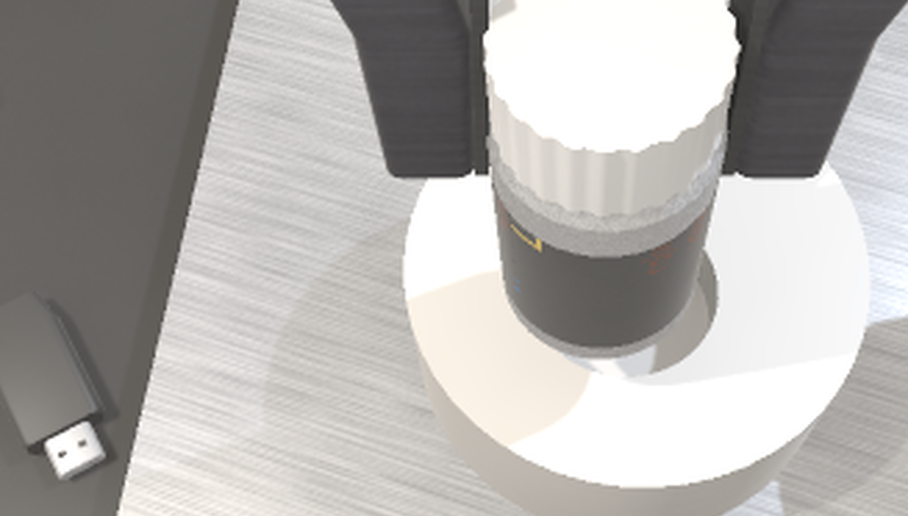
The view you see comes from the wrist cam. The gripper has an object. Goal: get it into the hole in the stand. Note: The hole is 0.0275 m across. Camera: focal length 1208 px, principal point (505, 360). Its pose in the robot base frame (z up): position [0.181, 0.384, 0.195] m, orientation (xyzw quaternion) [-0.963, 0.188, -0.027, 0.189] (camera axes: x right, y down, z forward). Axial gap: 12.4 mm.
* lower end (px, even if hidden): (598, 276)
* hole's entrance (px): (623, 289)
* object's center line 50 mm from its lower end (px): (610, 48)
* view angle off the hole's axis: 26°
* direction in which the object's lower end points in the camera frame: [0.05, 0.37, 0.93]
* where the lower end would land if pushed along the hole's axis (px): (594, 314)
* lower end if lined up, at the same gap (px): (630, 249)
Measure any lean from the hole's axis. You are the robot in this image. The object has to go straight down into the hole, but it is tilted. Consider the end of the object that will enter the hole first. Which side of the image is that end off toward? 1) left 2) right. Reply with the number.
2
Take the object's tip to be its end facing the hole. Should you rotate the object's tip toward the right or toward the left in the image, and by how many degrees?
Toward the left, 2°
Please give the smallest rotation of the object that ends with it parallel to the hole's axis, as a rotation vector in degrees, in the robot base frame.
[1, 2, 0]
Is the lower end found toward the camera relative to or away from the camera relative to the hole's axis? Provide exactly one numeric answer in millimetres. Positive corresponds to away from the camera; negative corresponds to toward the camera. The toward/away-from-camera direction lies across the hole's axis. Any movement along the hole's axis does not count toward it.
-4.7
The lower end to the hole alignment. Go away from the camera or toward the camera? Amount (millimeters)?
away, 4.7 mm
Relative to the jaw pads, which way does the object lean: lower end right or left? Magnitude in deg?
right, 3°
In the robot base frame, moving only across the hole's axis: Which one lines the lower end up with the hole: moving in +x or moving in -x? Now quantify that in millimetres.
+x, 5.5 mm
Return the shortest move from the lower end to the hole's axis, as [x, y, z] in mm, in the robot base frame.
[5.5, 2.1, 0.0]
